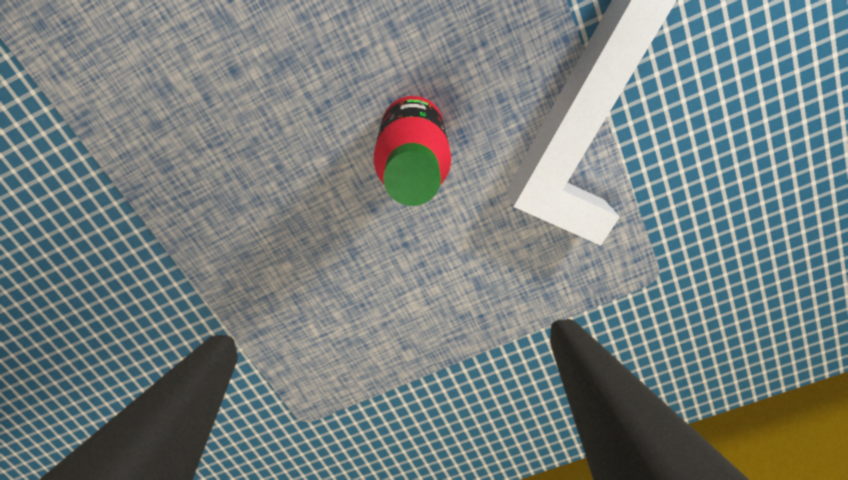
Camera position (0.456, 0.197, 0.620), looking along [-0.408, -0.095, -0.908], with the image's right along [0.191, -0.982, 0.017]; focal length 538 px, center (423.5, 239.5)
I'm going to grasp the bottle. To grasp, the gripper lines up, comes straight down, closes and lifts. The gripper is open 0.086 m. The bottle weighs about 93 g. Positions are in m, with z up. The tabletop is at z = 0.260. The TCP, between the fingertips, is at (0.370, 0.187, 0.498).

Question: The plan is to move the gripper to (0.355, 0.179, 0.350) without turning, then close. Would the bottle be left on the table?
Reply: Yes.
